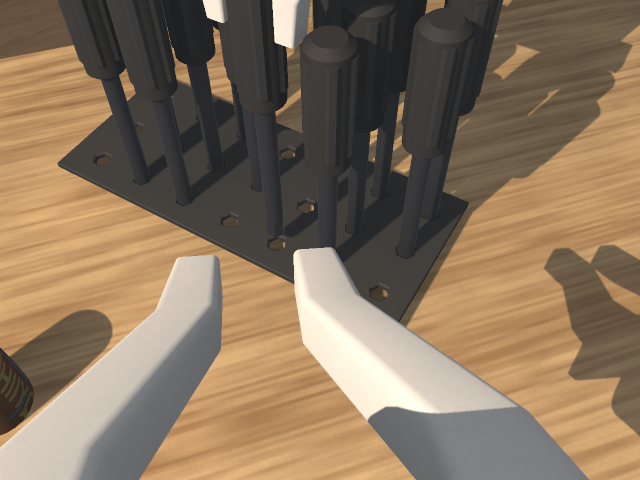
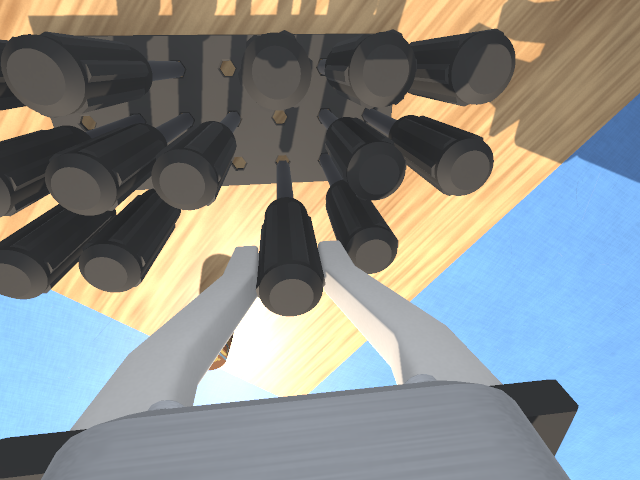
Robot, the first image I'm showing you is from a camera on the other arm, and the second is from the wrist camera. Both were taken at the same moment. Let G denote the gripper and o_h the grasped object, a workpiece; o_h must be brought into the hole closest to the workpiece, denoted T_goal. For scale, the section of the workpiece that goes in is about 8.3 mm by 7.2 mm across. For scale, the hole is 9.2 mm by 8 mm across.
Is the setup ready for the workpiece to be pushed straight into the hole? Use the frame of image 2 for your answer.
Yes. It's lined up and straight, so guide it straight in.
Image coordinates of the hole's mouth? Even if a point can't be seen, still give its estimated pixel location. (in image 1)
[277, 242]
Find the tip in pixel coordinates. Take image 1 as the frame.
[275, 231]
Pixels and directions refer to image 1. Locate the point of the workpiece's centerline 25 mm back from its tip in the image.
[272, 197]
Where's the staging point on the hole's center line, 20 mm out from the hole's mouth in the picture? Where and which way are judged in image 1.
[274, 217]
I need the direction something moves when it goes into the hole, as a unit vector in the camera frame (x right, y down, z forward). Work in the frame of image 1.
[0.01, 0.59, 0.80]
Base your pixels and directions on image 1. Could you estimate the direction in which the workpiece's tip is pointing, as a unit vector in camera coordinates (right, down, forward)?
[0.01, 0.59, 0.80]
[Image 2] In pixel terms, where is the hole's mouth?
[282, 161]
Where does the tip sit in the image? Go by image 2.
[283, 165]
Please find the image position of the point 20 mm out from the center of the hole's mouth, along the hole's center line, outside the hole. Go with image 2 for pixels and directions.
[283, 169]
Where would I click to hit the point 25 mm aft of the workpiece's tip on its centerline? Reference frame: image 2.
[283, 177]
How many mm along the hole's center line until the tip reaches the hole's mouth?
9 mm
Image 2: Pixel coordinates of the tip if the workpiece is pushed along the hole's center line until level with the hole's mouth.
[282, 162]
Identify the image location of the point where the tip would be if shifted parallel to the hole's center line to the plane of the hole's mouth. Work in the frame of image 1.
[276, 243]
